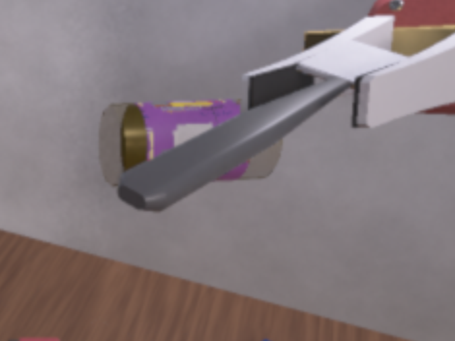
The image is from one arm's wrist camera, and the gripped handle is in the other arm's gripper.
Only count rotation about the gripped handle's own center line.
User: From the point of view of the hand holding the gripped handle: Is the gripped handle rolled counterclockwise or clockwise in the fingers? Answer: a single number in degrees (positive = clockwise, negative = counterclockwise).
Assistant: -19
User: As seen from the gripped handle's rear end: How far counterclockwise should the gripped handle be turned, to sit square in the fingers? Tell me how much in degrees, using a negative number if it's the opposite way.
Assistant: -19
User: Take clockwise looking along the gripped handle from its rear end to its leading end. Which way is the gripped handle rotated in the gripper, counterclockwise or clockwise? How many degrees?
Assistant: counterclockwise, 19°
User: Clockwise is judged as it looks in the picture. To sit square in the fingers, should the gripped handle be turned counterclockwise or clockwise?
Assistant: counterclockwise
